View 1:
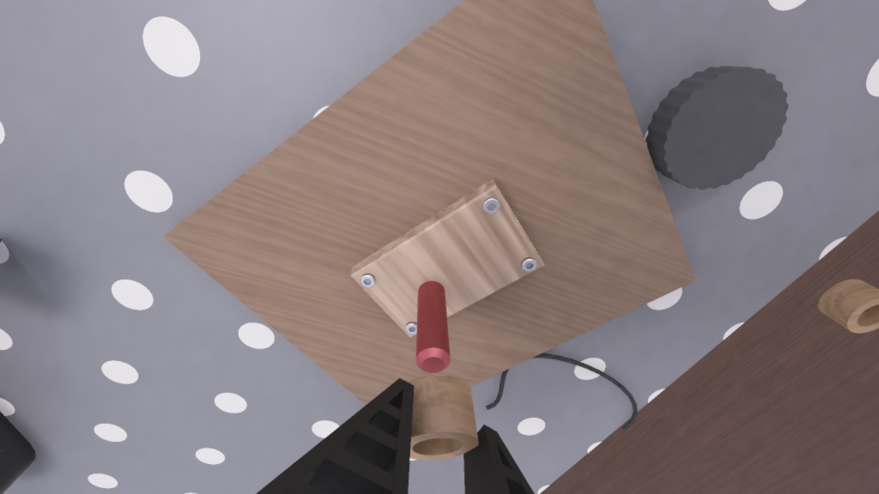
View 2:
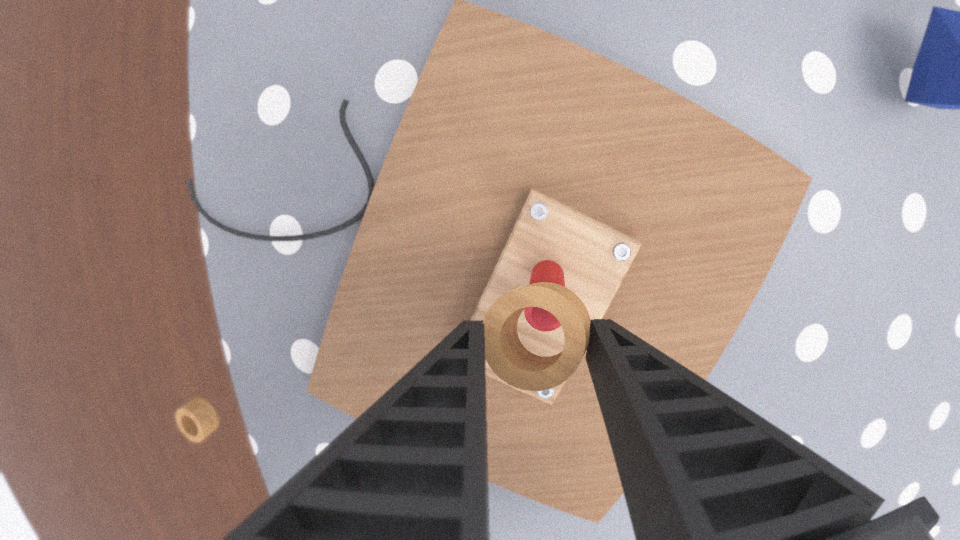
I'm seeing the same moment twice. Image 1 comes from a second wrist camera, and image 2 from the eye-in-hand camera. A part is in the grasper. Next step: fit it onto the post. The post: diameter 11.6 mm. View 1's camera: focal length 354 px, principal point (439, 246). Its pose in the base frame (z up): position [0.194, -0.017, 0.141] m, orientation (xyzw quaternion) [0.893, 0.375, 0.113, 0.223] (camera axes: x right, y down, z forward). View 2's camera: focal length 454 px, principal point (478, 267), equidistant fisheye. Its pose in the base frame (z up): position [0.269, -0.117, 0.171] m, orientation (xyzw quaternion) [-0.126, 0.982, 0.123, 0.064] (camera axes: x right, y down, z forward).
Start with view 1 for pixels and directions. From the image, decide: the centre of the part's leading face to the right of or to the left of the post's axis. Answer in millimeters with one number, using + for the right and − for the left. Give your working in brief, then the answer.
Leading end at (434, 392), post at (433, 365)
Gap along the axis ≈ 10.8 mm
Pushed straight on, it lands at (433, 364)
Its miss has a component of 0.2 px to the right
Scale that way ≈ 3.04 px/mm
Offset = 0.2 / 3.04 = 0.1 mm
Answer: 0.1
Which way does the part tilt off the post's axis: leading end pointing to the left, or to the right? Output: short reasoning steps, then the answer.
Leading end at (434, 392)
10 mm back along its center line: (436, 427)
If it were straight, that would be at (435, 423)
The difference has a component of 1.2 px to the right
At about 3.57 px/mm, that's 1.2 / 3.57 = 0.3 mm
Its tail end leans asin(0.3 / 10) = 2° that way, so its leading end points to the left
Answer: Left
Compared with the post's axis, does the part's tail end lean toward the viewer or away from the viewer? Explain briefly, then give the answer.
Leading end at (434, 392)
10 mm back along its center line: (436, 427)
If it were straight, that would be at (435, 423)
The difference has a component of 5.8 px away from the viewer
At about 2.25 px/mm, that's 5.8 / 2.25 = 2.6 mm
Its tail end leans asin(2.6 / 10) = 15° that way, so its leading end points toward the viewer
Answer: Away
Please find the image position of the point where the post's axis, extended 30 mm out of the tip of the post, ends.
(435, 456)
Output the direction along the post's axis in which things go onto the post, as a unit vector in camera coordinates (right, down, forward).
[-0.03, -0.48, 0.87]
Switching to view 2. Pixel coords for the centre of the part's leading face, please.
(544, 328)
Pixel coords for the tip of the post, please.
(545, 313)
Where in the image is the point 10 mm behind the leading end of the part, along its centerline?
(536, 335)
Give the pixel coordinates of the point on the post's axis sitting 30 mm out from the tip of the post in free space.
(542, 361)
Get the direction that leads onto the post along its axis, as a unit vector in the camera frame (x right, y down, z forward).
[0.16, -0.22, 0.96]
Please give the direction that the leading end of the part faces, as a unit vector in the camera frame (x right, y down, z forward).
[0.32, -0.02, 0.95]
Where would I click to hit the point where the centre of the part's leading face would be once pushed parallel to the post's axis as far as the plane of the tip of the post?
(545, 314)
